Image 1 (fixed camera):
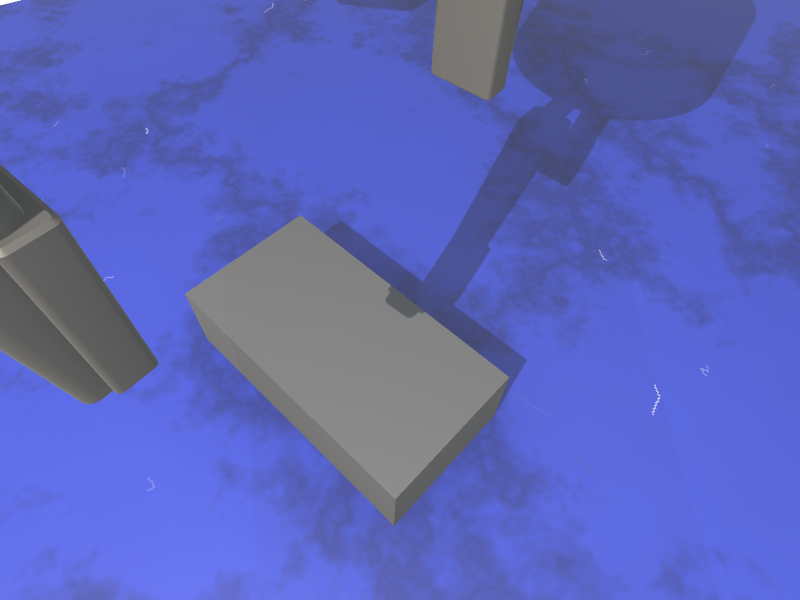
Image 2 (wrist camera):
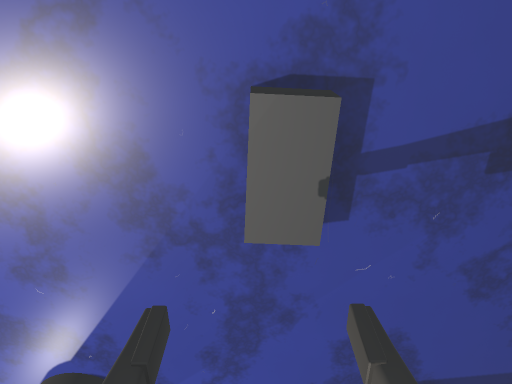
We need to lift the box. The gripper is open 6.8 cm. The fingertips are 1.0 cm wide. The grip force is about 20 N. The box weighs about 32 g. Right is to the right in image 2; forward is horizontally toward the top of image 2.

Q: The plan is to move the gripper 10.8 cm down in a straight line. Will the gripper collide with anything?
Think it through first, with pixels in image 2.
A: Path of the gripper's tip: (258, 317) to (256, 196)
Height above the table: 11.5 cm to 0.7 cm
After 8.8 cm, a finger hits the box at (321, 201).
Answer: Yes.
